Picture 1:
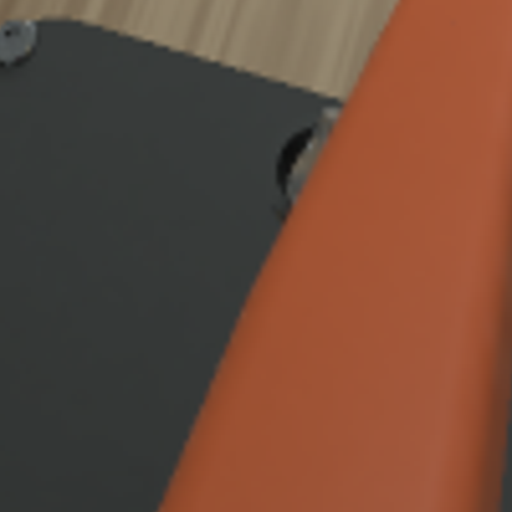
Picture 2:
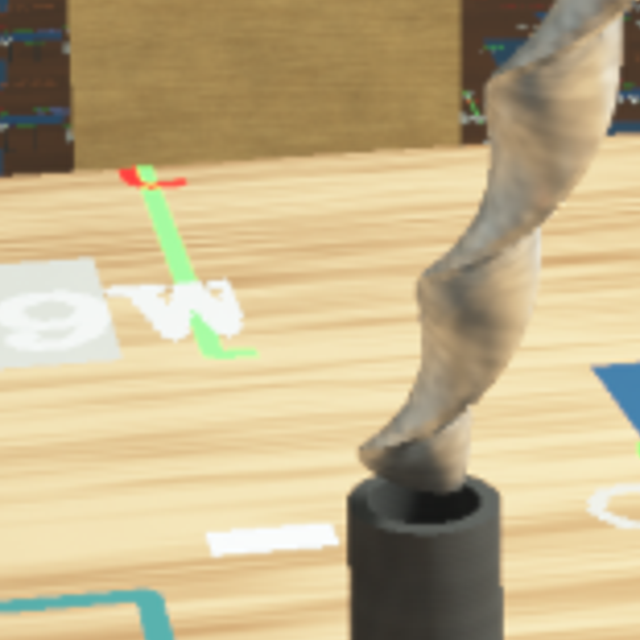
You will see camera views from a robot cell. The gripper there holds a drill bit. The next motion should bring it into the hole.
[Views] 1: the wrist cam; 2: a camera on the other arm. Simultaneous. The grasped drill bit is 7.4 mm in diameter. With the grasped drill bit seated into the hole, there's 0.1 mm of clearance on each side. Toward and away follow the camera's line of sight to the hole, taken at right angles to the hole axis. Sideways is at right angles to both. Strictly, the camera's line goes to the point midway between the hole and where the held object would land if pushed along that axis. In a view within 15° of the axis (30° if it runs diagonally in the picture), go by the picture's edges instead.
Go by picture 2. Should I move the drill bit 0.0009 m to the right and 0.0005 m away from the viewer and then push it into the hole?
No. Swing the drill bit's upper end 13 deg to the left and 31 deg away from the viewer, pivoting on its bottom. Then make that move, and push it straight in.
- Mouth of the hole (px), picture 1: [315, 165]
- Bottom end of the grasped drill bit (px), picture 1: [311, 168]
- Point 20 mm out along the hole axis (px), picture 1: [282, 93]
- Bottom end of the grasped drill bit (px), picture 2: [409, 467]
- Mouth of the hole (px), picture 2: [423, 500]
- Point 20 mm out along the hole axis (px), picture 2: [419, 213]
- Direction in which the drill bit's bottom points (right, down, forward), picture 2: [-0.15, 0.72, 0.68]
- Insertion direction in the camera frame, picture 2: [0.04, 0.98, 0.20]
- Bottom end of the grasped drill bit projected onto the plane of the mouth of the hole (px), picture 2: [410, 503]
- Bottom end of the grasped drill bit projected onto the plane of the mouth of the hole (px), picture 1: [315, 176]
